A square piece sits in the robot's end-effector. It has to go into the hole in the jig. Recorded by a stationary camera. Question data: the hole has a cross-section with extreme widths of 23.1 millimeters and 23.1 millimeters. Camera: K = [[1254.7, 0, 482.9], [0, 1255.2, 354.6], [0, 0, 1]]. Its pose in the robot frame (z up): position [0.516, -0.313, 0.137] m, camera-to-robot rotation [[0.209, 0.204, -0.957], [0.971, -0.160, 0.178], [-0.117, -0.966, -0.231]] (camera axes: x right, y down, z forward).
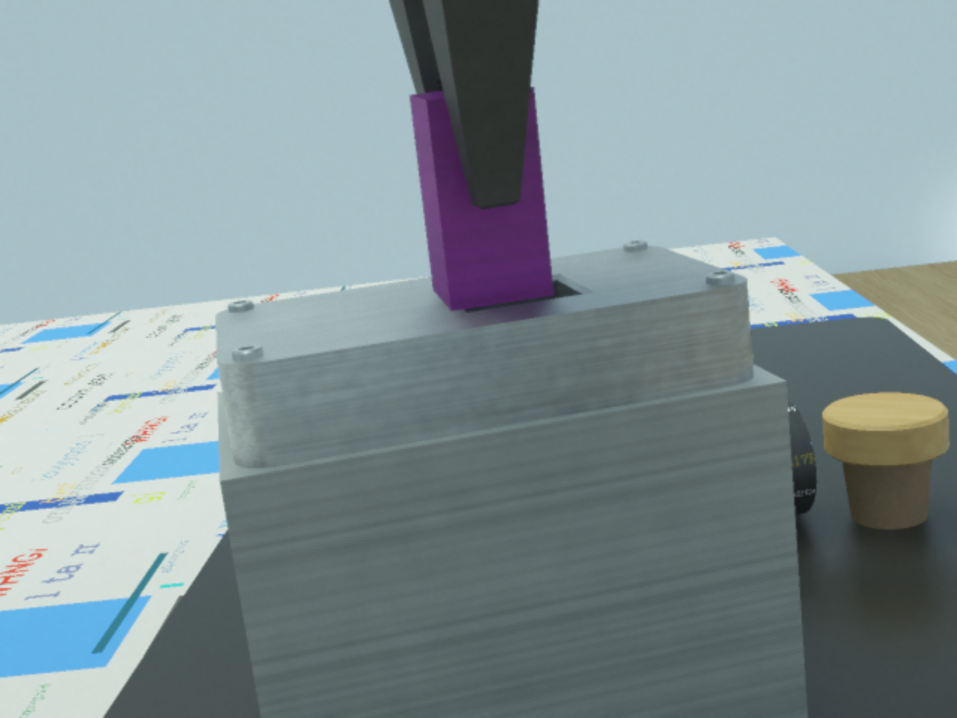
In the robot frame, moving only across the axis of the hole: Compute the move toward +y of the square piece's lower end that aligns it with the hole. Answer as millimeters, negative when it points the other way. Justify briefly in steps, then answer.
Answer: Move to the right ≈ 4.8 mm, along [0.20, 0.98, 0.00]
Move away from the viewer ≈ 0.5 mm, along [-0.98, 0.20, 0.00]
y: 4.8 × 0.98 + 0.5 × 0.2 = 4.8 mm
Answer: 4.8
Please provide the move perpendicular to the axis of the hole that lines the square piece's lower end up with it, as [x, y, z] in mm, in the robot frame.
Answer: [0.5, 4.9, 0.0]
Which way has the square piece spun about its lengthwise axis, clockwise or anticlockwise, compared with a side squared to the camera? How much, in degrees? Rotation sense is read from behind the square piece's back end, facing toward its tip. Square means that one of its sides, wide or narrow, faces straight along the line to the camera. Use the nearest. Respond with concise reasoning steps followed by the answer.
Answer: Across its tip, its midline runs from (441, 300) to (540, 284)
Square to the camera, that would run from (440, 298) to (542, 287)
So it's rolled about 11° anticlockwise
Answer: 11 degrees anticlockwise
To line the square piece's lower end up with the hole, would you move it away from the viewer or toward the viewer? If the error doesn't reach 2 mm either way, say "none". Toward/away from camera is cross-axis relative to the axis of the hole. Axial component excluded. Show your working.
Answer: Tip at (491, 292), hole at (516, 292)
Gap along the axis ≈ 0.6 mm
Pushed straight in, it lands at (491, 295)
Its miss has a component of 0.5 px toward the viewer
Scale that way ≈ 0.94 px/mm
Offset = 0.5 / 0.94 = 0.5 mm
Answer: none
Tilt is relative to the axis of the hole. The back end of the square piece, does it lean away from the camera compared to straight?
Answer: No
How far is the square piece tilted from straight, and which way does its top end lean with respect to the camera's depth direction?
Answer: 2 degrees, top end toward the camera
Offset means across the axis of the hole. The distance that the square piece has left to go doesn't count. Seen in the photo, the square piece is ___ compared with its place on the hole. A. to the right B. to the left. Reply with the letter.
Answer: B
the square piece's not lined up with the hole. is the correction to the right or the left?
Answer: to the right
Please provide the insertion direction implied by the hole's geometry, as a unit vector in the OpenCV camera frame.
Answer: [0.12, 0.97, 0.23]
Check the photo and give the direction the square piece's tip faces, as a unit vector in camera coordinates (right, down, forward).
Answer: [0.11, 0.96, 0.27]
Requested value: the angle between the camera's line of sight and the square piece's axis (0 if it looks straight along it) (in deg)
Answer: 77
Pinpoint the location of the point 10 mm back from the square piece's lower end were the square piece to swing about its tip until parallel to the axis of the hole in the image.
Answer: (485, 242)
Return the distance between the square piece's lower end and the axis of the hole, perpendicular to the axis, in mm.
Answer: 4.9
